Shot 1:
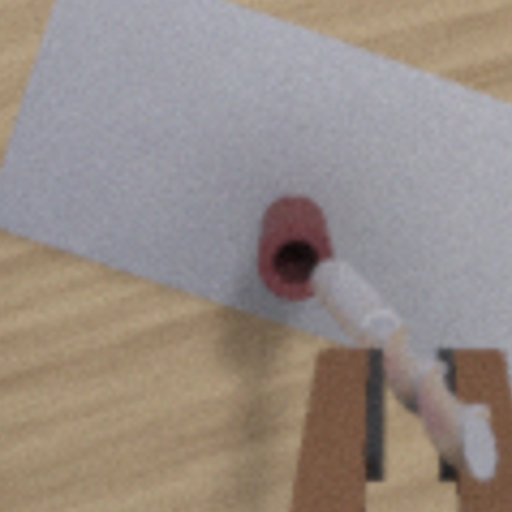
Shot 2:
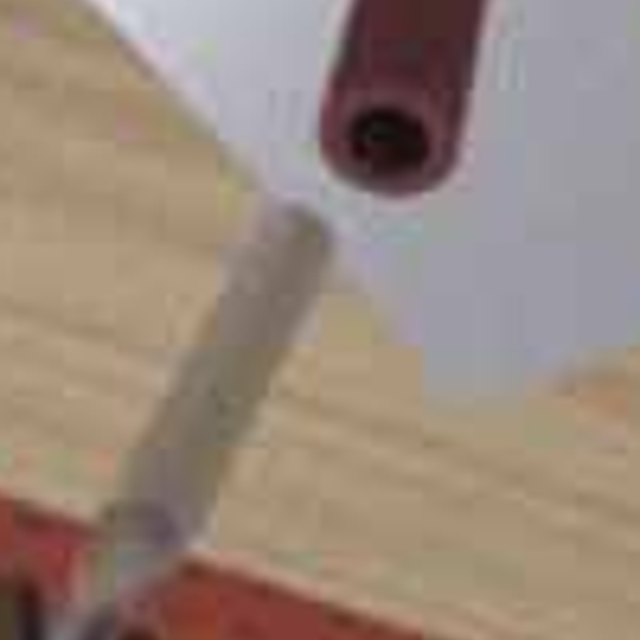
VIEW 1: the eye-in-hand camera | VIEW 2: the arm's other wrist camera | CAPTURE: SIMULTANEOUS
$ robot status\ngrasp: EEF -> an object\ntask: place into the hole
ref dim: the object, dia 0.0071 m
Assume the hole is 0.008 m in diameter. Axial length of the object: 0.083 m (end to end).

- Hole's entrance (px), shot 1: (295, 263)
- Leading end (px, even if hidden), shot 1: (332, 280)
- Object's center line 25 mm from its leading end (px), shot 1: (363, 315)
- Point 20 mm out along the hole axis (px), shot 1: (297, 287)
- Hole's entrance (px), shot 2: (387, 142)
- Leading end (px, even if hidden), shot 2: (300, 234)
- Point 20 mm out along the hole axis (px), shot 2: (353, 284)
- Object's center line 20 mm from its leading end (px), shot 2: (224, 379)
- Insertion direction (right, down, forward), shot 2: [0.31, -0.72, 0.63]
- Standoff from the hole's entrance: 17.4 mm
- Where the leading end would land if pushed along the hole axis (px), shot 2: (334, 113)
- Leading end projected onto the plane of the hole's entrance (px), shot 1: (328, 260)
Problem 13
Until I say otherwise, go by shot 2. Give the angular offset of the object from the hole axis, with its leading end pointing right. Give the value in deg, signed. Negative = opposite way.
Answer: +7
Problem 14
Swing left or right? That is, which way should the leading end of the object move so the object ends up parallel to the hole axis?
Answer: Left
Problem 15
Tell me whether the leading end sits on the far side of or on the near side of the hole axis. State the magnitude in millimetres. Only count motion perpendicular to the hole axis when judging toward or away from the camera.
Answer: 1.6 mm to the near side
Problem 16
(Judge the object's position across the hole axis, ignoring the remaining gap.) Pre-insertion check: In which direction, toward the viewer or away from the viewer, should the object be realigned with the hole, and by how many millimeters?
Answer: Away from the viewer, 1.6 mm
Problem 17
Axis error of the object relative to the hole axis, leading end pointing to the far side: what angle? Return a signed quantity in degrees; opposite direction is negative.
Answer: +3
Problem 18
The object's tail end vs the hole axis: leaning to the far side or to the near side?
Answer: Near side
